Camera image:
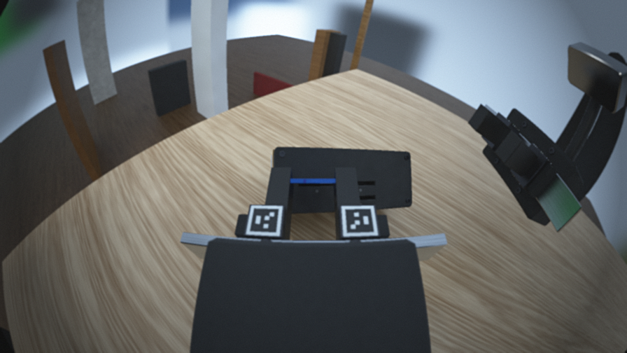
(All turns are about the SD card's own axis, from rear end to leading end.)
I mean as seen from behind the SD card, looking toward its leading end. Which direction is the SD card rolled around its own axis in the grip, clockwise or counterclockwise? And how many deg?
0 degrees
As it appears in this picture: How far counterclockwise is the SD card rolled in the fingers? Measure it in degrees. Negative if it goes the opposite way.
0
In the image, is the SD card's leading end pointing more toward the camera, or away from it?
Away
